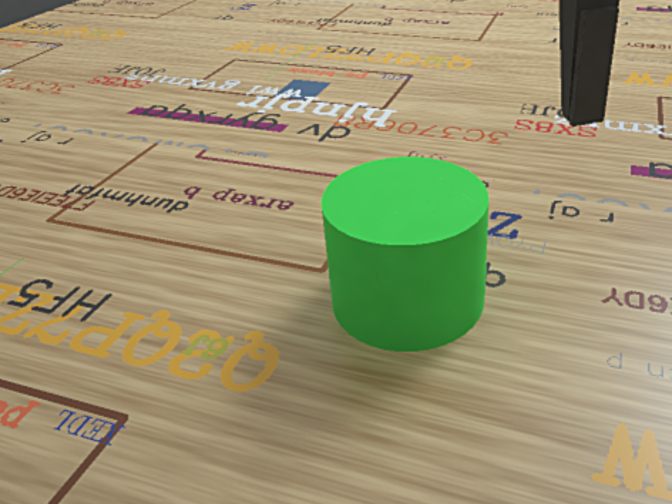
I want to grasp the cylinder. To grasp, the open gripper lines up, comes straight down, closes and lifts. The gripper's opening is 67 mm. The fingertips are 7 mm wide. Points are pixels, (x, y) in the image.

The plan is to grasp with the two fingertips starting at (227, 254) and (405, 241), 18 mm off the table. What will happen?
A finger hits the cylinder on the way in.
